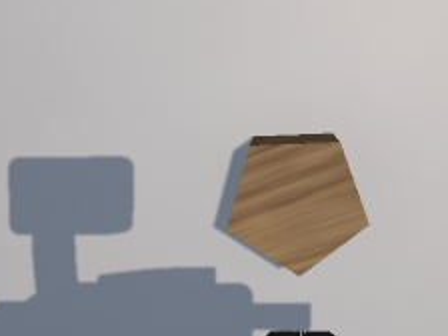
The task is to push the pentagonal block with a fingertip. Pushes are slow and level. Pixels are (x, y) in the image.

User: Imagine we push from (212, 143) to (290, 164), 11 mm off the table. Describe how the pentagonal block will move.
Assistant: It slides, and turns clockwise by about 25° (seen from above).
